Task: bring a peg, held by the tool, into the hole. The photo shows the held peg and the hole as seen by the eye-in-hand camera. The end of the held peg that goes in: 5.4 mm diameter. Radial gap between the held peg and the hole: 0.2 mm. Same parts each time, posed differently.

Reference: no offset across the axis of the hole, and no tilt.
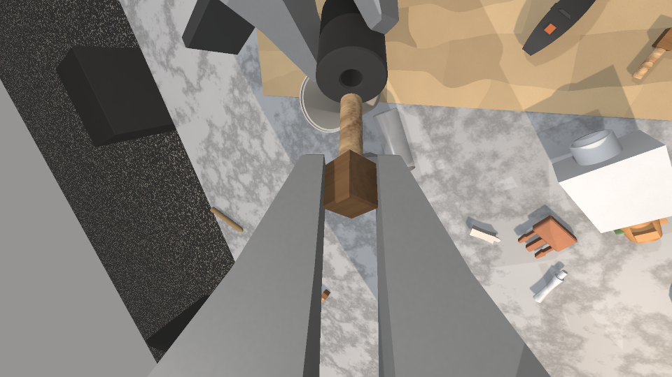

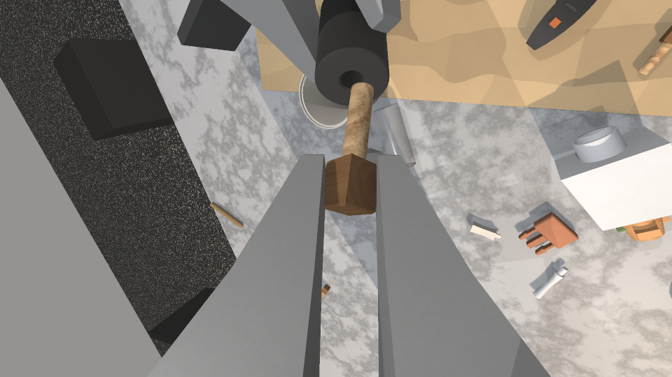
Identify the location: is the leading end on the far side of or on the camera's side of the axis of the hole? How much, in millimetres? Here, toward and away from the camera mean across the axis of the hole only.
Camera's side, 2.7 mm
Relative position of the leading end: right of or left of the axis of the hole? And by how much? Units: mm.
Right, 2.6 mm
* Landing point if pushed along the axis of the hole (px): [362, 72]
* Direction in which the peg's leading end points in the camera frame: [0.13, -0.95, 0.28]

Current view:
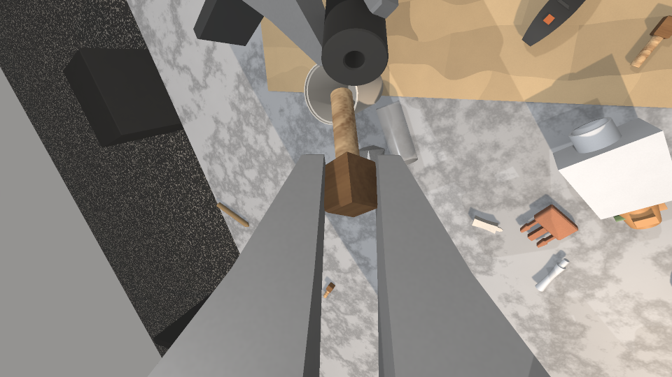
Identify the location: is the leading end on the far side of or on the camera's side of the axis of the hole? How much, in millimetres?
Camera's side, 3.7 mm
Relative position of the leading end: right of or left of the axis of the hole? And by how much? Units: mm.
Left, 3.3 mm
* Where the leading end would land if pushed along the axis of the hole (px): [342, 49]
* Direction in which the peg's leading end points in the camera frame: [-0.08, -0.92, 0.39]

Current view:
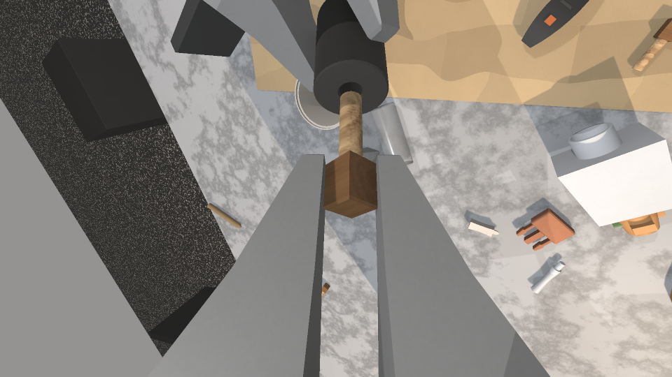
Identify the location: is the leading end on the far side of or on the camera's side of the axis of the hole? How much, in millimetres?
Camera's side, 0.1 mm
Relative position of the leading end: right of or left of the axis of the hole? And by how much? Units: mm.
0.0 mm
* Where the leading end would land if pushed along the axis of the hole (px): [350, 91]
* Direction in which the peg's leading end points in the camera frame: [0.02, -0.89, 0.46]

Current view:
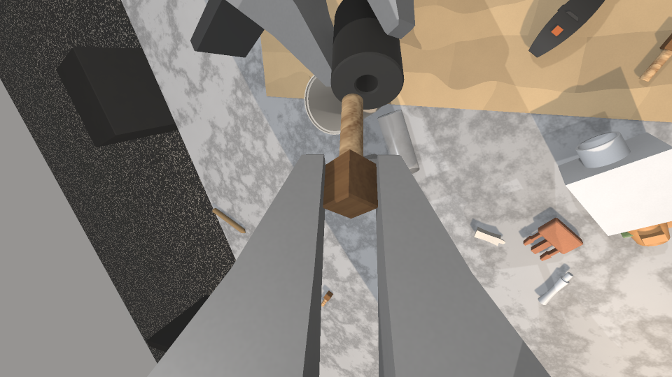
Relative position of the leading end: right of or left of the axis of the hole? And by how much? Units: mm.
Left, 3.7 mm
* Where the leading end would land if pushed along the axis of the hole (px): [352, 84]
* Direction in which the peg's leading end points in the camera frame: [0.04, -0.87, 0.50]

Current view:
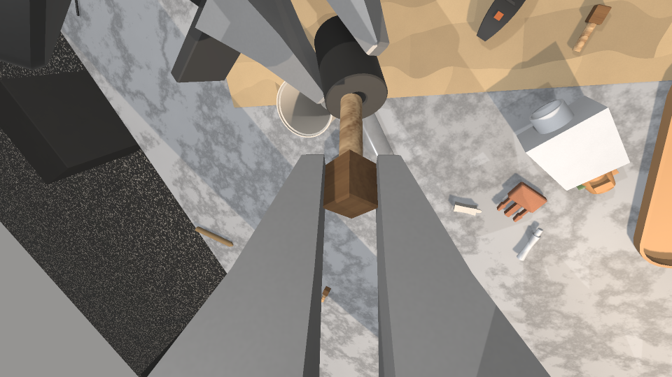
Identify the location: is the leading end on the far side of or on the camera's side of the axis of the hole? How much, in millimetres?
Camera's side, 10.9 mm
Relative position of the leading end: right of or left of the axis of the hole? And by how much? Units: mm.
Left, 1.5 mm
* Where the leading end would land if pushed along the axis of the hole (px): [344, 73]
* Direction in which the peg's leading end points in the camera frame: [0.03, -0.87, 0.50]

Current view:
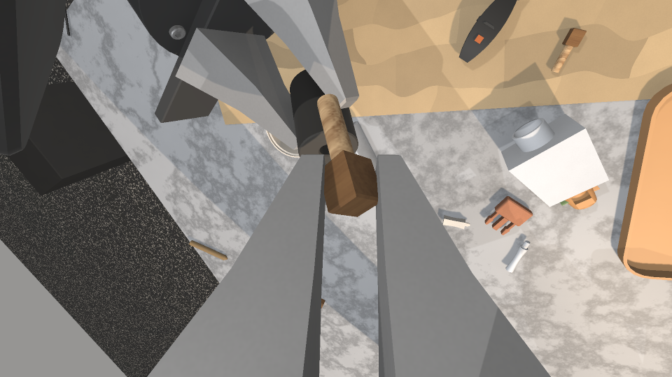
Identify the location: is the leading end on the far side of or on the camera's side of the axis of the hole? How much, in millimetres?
Camera's side, 21.0 mm
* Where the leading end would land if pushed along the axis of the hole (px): [327, 101]
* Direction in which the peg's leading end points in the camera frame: [-0.22, -0.85, 0.48]
